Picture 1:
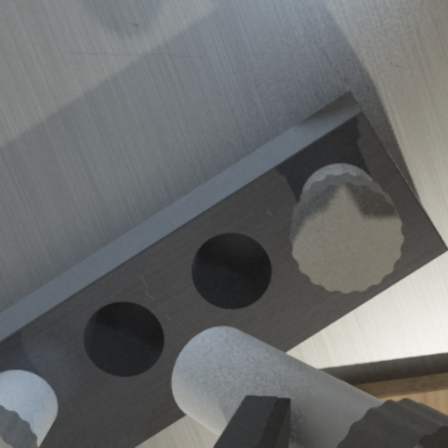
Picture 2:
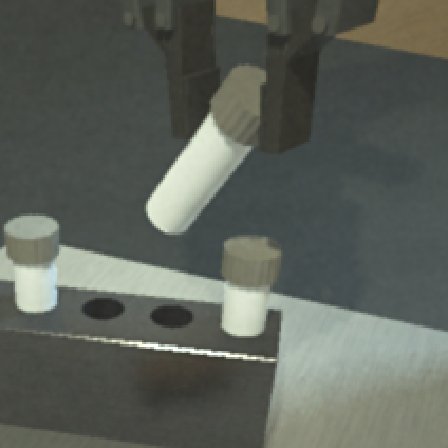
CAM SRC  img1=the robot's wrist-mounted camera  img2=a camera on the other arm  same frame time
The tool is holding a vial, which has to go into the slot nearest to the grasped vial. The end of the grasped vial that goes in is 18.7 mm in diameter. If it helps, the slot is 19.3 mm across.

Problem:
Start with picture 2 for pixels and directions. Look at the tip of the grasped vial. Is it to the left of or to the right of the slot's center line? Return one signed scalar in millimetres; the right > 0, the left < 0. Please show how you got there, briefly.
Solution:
Leading end at (166, 215), slot at (171, 316)
Gap along the axis ≈ 49.0 mm
Pushed straight in, it lands at (161, 321)
Its miss has a component of 10.0 px to the left
Scale that way ≈ 2.28 px/mm
Offset = 10.0 / 2.28 = 4.4 mm
Final answer: -4.4
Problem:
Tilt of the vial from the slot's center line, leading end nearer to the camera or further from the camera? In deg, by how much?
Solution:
Further, 23°
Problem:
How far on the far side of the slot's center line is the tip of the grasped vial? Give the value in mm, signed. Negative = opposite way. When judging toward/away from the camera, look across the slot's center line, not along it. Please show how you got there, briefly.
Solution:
Picture 2: leading end at (166, 215), slot at (171, 316)
Picture 1: leading end at (213, 371), slot at (231, 271)
Let g be the gap along the axis, d the offset away from picture 2's camera, and s the offset to the right in picture 2
s ≈ -4.4 mm
In picture 2 it looks 39.3 mm out along the axis: 0.85 g + 0.52 d = 39.3
In picture 1 it looks 1.3 mm across the axis (right is positive): -0.82 d + 0.57 s = 1.3
Solving: g = 49.1 mm, d = -4.6 mm
Final answer: -4.6
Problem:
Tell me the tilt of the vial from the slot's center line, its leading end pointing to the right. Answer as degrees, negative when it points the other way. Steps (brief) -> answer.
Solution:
Leading end at (166, 215)
50 mm back along its center line: (234, 126)
If it were straight, that would be at (173, 82)
The difference has a component of 62.9 px to the right
At about 2.89 px/mm, that's 62.9 / 2.89 = 21.8 mm
Its tail end leans asin(21.8 / 50) = 26° that way, so its leading end points to the left
Final answer: -26
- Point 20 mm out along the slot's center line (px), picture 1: (225, 295)
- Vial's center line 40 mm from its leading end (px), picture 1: (335, 442)
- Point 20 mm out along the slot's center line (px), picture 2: (174, 275)
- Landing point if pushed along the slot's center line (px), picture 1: (230, 296)
